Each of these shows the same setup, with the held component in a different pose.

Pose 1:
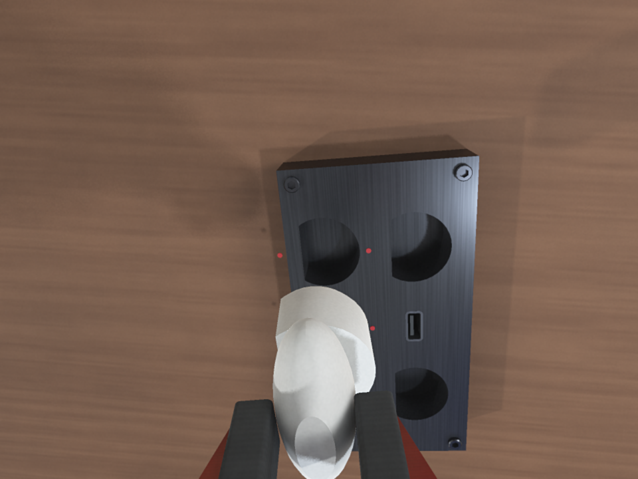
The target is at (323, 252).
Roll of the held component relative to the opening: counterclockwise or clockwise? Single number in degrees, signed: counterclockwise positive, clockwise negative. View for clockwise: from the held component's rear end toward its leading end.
0
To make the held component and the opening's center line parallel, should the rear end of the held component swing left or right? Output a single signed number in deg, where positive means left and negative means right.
5
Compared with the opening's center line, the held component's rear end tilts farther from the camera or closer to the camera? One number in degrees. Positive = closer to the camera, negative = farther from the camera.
-4
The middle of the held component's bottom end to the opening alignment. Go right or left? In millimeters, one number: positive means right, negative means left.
-1.5
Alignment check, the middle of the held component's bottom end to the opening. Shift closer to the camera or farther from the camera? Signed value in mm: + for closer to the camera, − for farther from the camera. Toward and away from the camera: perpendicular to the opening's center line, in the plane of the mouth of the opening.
-1.3
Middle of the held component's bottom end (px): (316, 323)
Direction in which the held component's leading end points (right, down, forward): [0.00, -0.43, 0.90]
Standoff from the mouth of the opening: 53.6 mm

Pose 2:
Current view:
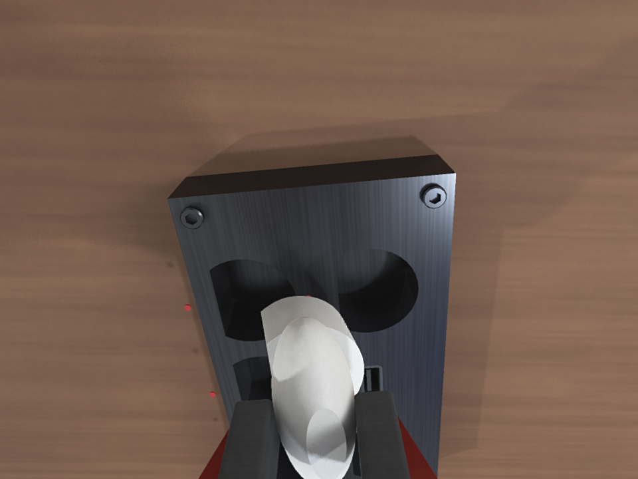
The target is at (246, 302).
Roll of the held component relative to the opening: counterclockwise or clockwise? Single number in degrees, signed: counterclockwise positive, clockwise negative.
0
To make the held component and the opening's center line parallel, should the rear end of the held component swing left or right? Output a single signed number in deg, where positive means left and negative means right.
10
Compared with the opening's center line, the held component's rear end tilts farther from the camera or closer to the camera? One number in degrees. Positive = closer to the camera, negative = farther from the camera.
10
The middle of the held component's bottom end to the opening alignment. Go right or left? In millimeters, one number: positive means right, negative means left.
-15.0
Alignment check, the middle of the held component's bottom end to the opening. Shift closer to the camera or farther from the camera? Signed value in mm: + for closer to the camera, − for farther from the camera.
2.2
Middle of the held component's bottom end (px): (294, 335)
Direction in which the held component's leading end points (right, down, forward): [-0.21, -0.31, 0.93]
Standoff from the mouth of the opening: 9.1 mm

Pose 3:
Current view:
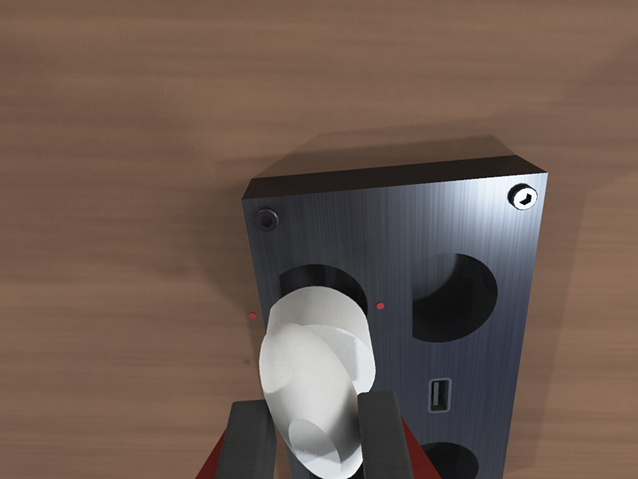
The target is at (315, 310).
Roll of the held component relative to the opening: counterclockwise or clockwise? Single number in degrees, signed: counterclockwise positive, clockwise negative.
17
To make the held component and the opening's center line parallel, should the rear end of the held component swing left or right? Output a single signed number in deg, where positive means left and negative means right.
0
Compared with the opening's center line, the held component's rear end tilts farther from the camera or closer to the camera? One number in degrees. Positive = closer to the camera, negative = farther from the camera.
0
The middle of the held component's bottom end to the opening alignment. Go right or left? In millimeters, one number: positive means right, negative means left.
-0.3
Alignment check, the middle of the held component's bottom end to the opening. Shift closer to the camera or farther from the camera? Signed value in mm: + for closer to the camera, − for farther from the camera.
3.3
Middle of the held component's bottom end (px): (316, 323)
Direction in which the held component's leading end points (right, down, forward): [0.00, -0.43, 0.90]
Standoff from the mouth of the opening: 1.7 mm

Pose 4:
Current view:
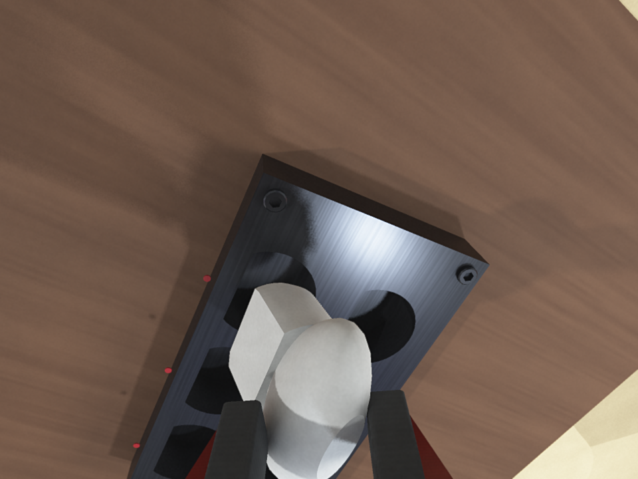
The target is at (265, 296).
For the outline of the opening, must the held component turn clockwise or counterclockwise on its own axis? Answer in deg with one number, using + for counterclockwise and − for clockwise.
-2
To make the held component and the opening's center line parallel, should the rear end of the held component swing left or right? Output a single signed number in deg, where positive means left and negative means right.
20
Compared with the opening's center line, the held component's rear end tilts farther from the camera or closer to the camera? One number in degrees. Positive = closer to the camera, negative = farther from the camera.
-5
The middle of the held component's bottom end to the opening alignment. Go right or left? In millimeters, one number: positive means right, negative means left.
0.2
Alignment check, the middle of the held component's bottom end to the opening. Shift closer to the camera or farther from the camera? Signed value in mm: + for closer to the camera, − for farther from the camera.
0.1
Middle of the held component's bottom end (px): (266, 321)
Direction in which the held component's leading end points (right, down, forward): [-0.46, -0.48, 0.74]
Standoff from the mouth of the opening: 11.5 mm
